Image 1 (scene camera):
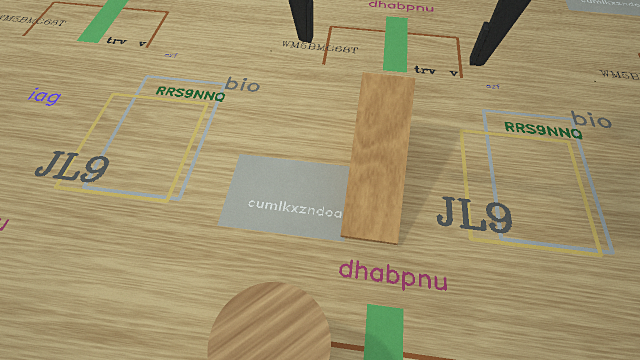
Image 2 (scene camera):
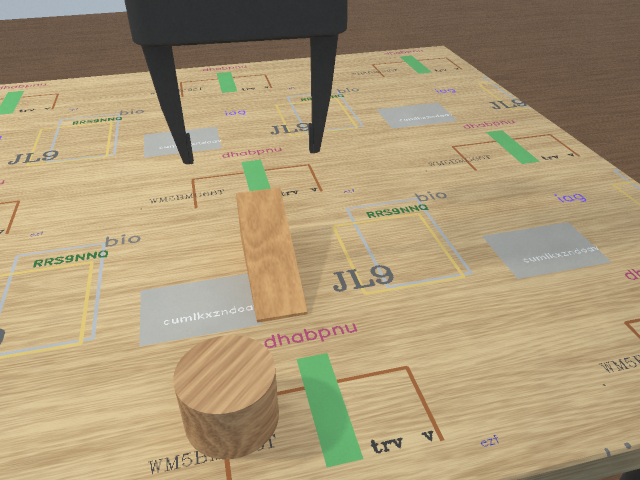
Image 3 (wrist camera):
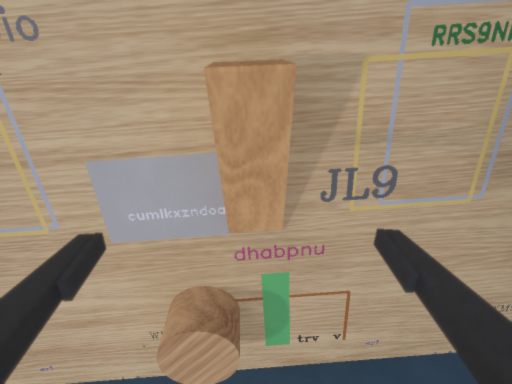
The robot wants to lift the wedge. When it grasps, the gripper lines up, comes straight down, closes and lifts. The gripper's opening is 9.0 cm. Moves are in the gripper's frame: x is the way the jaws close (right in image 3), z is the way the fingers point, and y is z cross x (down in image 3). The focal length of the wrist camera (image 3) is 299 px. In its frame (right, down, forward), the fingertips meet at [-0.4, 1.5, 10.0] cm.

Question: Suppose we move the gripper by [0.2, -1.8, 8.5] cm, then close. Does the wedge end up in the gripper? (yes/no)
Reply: yes

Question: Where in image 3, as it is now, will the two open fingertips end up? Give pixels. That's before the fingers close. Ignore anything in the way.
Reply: [164, 124] and [323, 124]

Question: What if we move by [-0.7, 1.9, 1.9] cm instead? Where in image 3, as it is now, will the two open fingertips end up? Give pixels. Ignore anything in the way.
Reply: [116, 251] and [332, 247]

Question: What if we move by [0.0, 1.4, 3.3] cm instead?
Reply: [141, 223] and [340, 220]

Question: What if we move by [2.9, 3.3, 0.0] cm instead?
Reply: [199, 309] and [430, 303]

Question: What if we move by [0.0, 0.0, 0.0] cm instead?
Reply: [106, 241] and [374, 237]

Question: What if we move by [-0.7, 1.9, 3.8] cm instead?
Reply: [130, 226] and [321, 223]

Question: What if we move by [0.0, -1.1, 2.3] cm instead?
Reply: [123, 181] and [356, 179]

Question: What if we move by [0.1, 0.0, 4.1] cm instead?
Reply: [143, 186] and [340, 185]
